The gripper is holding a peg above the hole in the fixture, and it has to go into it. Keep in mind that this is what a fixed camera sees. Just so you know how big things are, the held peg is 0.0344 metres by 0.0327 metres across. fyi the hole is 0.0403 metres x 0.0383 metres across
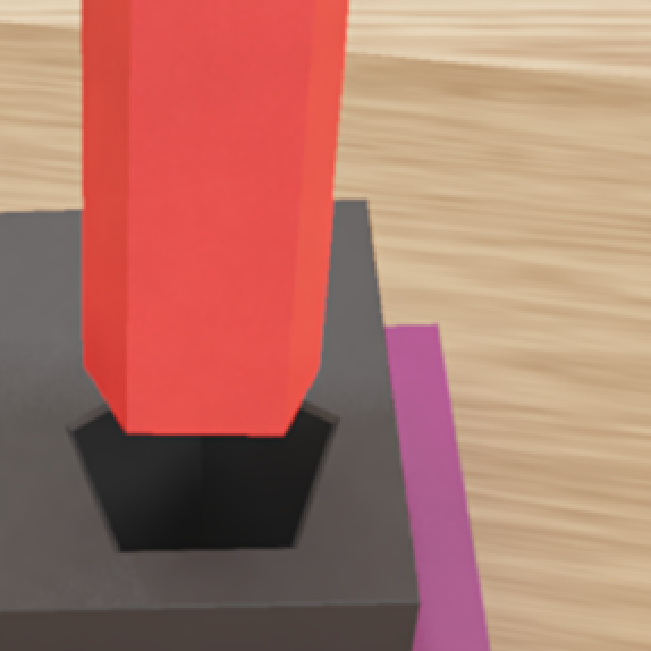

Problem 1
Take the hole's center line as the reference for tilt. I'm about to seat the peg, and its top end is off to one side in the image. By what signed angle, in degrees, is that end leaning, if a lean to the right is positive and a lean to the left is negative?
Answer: 3°

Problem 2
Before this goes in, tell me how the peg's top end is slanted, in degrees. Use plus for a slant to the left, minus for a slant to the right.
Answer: -3°

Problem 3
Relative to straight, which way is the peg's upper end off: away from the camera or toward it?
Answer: Its upper end is off away from the camera.

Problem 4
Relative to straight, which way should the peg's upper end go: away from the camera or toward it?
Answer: Its upper end should go toward the camera.

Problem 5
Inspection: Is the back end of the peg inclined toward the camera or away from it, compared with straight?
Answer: The back end is inclined 20° away from the camera.
